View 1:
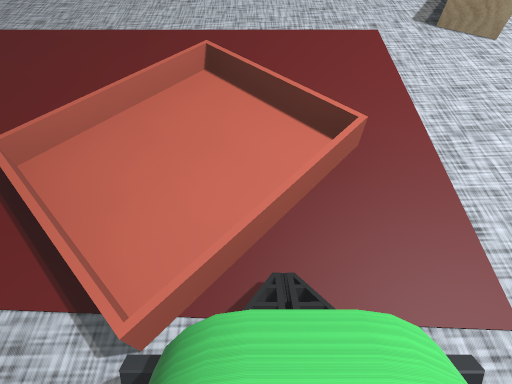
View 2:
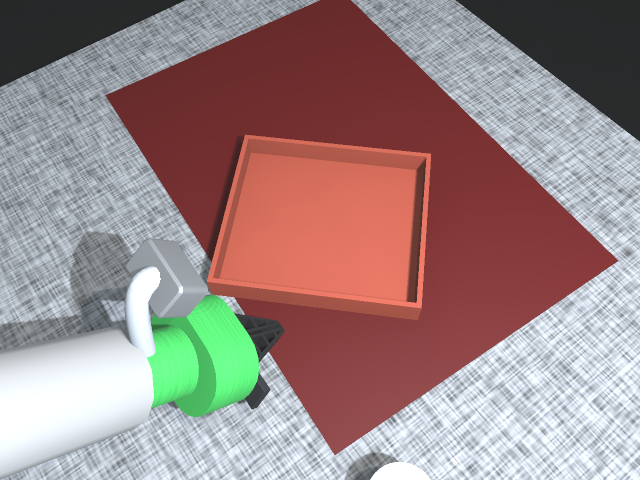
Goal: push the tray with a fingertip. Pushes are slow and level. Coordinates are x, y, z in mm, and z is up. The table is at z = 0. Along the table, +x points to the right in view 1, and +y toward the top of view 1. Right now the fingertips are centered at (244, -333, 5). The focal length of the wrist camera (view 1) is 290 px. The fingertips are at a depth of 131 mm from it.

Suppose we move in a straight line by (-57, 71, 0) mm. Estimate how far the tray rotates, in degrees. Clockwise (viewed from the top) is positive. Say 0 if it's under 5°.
8
